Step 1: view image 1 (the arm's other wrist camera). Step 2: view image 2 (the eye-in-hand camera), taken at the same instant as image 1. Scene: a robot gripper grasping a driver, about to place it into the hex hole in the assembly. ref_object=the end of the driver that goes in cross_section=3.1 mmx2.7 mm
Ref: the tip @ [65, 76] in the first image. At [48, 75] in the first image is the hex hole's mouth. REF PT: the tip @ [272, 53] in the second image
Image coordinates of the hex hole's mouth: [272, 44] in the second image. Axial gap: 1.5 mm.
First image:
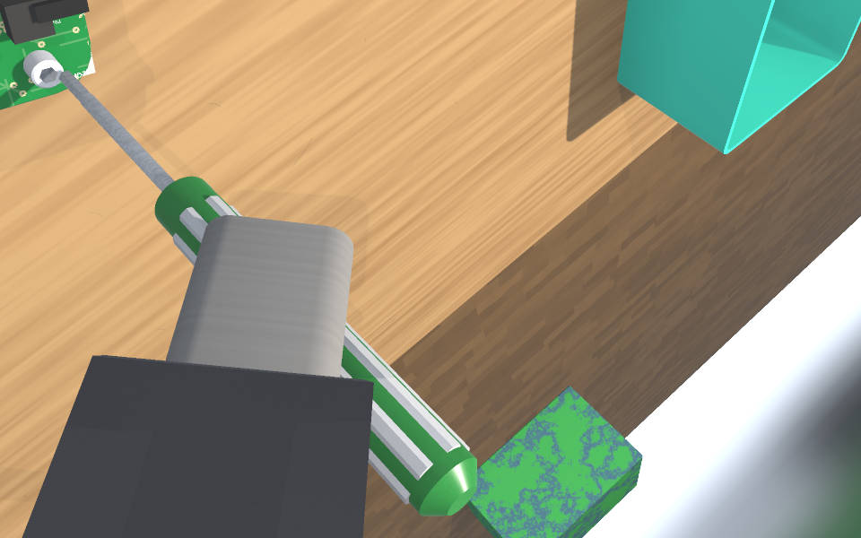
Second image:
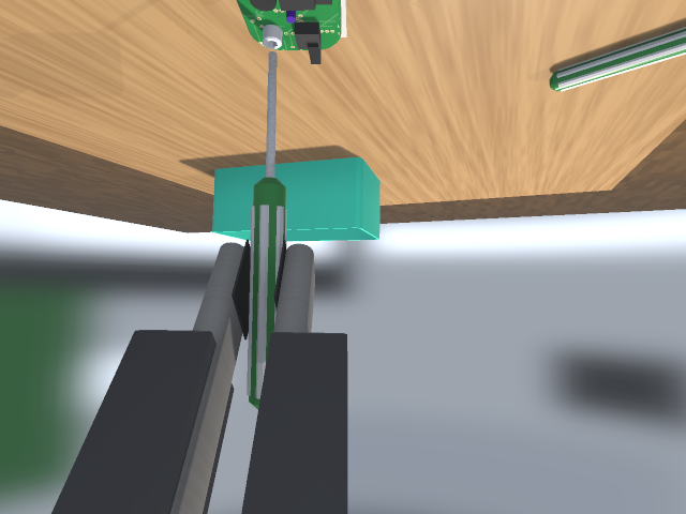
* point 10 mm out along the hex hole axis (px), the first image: [68, 100]
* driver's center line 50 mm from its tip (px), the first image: [190, 210]
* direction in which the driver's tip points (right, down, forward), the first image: [-0.66, -0.60, 0.46]
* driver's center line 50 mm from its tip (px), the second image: [269, 195]
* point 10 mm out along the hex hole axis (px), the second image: [271, 72]
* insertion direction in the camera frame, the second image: [0.02, -1.00, 0.08]
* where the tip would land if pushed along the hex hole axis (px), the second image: [273, 49]
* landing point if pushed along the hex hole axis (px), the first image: [62, 72]
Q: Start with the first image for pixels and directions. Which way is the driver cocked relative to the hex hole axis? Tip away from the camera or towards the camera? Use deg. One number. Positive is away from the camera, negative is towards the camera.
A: -1
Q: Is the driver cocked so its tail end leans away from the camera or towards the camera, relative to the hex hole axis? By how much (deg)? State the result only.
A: away, 1°
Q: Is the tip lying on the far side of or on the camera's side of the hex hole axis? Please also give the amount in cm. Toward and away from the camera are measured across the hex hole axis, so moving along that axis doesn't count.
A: far side, 0.13 cm
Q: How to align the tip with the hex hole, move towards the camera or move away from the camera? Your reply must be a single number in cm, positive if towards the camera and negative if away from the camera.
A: 0.13
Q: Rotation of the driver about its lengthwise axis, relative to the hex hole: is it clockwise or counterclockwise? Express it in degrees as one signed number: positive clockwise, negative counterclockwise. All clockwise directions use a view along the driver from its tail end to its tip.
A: 2
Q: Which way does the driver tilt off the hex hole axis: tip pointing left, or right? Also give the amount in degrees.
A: left, 2°
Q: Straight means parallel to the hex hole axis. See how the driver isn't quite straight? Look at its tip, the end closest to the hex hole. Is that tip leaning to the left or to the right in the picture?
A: Left
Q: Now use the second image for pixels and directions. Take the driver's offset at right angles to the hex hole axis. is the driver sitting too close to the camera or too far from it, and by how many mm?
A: too far from the camera, 2.8 mm
